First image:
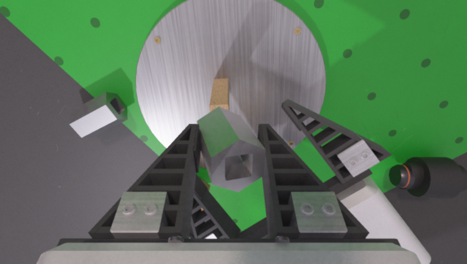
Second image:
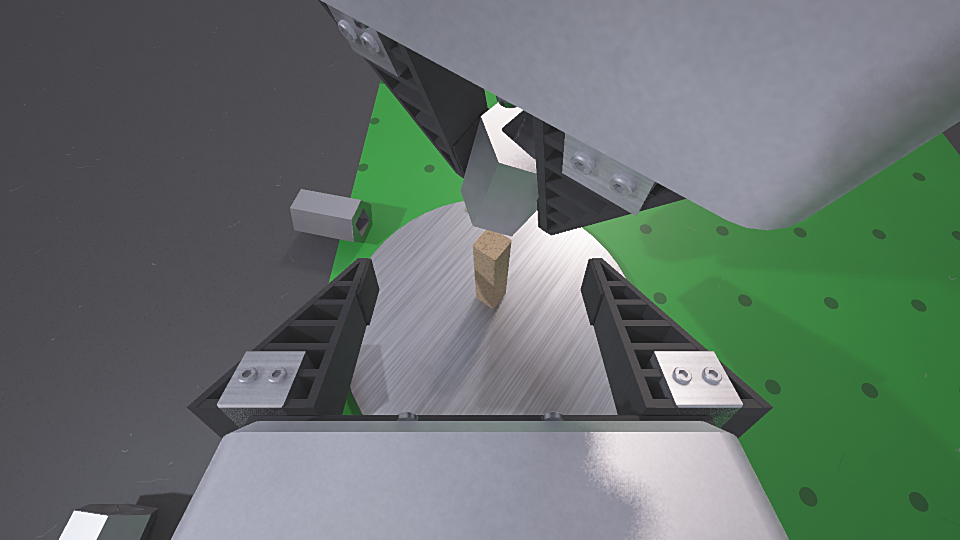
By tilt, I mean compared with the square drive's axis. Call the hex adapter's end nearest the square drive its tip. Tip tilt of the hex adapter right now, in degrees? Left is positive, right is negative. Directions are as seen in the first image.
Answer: +15°
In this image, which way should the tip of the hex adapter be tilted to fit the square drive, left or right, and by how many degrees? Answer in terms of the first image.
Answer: Right, 15 degrees
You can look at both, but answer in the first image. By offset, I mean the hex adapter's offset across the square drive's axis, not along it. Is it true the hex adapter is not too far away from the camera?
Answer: Yes
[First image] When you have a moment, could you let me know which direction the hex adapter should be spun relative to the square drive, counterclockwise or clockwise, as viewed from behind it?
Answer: Counterclockwise
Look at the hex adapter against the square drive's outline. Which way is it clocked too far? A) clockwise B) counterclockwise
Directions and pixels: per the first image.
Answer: A
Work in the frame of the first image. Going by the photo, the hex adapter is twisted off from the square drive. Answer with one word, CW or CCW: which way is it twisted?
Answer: CW
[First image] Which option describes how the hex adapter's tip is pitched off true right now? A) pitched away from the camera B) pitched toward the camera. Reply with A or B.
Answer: A
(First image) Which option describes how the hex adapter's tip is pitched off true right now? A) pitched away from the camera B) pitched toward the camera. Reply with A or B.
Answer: A
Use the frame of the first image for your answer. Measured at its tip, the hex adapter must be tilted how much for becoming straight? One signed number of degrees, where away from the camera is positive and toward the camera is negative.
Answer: -2°
